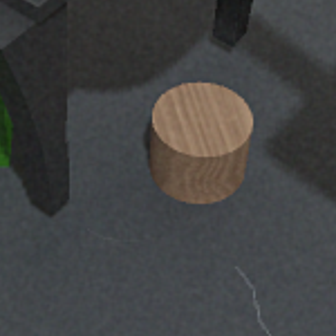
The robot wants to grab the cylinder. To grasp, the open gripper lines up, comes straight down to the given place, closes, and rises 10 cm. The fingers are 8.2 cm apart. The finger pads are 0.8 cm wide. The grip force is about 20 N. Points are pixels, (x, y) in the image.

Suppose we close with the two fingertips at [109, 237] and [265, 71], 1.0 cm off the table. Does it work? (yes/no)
yes
